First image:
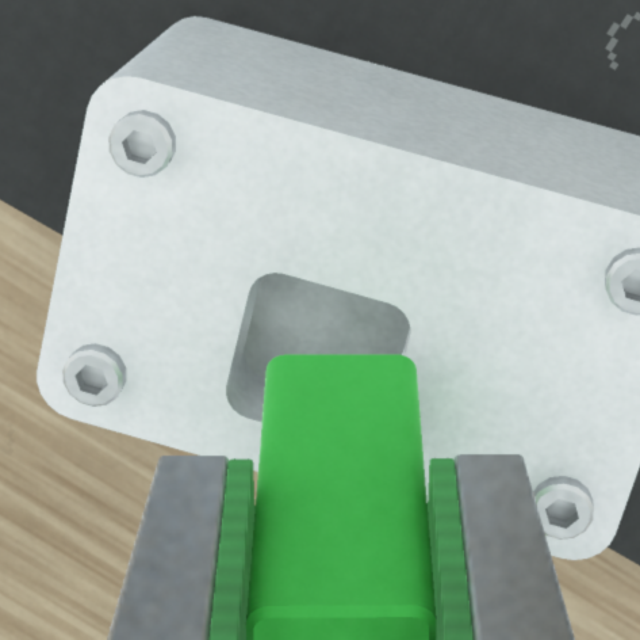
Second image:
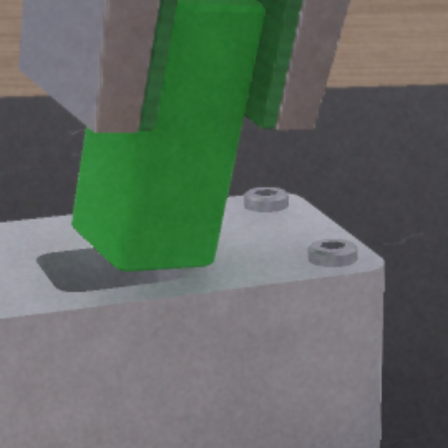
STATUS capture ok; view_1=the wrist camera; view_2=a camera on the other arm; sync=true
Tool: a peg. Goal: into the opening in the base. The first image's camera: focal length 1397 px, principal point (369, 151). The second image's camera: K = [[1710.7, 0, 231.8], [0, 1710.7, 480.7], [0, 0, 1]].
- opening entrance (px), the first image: (316, 361)
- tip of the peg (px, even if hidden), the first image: (341, 411)
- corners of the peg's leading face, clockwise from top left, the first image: (272, 356), (410, 355), (407, 464), (275, 464)
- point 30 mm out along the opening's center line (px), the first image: (251, 549)
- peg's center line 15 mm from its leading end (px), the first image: (341, 529)
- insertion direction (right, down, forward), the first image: [0.12, -0.30, 0.95]
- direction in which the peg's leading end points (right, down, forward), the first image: [-0.02, -0.46, 0.89]
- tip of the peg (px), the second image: (141, 246)
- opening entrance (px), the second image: (108, 266)
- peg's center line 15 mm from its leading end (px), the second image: (164, 121)
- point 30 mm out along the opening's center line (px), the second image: (95, 0)
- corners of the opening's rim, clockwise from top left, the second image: (31, 254), (153, 240), (189, 278), (60, 294)
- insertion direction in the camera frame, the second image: [0.02, 0.90, 0.43]
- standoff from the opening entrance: 3 mm
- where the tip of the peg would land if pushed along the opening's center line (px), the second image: (142, 269)
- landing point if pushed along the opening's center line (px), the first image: (345, 396)

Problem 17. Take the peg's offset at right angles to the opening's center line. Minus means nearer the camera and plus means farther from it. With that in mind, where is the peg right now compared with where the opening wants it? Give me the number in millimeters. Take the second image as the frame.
-2 mm

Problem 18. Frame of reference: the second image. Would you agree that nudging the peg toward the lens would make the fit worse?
Yes

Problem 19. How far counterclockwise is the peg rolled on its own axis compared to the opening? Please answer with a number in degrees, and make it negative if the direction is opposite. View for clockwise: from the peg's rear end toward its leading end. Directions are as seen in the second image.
+13

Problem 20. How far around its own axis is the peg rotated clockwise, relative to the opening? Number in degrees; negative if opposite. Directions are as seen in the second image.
-13

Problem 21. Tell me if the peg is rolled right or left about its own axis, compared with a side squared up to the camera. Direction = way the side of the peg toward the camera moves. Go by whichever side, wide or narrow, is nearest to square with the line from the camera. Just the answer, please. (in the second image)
right

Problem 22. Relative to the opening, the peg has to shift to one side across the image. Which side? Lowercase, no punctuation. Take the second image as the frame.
left

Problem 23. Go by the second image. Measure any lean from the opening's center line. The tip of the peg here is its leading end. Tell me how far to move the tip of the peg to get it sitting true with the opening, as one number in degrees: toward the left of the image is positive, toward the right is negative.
-12°

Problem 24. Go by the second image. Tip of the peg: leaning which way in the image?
Left

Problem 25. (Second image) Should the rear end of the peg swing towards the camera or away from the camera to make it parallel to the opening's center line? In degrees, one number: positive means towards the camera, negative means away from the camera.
-6

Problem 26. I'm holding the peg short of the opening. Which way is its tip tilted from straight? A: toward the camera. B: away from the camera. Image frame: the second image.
B
